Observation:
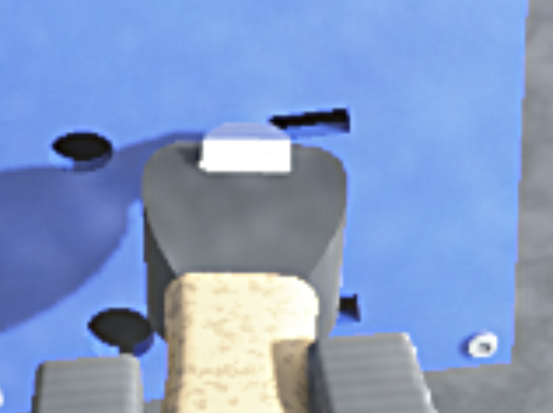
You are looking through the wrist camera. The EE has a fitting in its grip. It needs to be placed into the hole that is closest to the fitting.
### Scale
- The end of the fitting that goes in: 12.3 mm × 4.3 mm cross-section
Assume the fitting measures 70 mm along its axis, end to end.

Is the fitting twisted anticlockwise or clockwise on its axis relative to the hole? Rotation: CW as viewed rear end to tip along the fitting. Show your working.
Across its tip, its midline runs from (224, 129) to (271, 130)
Matched to the hole, that would run from (225, 131) to (271, 128)
So it's rolled about 7° clockwise
So: Clockwise
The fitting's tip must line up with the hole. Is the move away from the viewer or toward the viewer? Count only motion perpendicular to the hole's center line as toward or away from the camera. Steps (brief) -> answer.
Tip at (248, 130), hole at (309, 125)
Gap along the axis ≈ 6.1 mm
Pushed straight in, it lands at (245, 110)
Its miss has a component of 25.6 px toward the viewer
Scale that way ≈ 5.59 px/mm
Offset = 25.6 / 5.59 = 4.6 mm
So: Away
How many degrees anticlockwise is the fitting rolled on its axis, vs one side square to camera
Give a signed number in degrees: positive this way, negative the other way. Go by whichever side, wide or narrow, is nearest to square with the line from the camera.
1
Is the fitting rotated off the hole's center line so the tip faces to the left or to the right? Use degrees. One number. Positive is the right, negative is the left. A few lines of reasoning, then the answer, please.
Tip at (248, 130)
50 mm back along its center line: (238, 360)
If it were straight, that would be at (276, 357)
The difference has a component of 38.2 px to the left
At about 9.11 px/mm, that's 38.2 / 9.11 = 4.2 mm
Its rear end leans asin(4.2 / 50) = 5° that way, so its tip points to the right
So: 5
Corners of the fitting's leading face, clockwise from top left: (225, 122), (271, 123), (271, 137), (224, 136)
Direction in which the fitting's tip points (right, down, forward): [0.07, -0.54, 0.84]
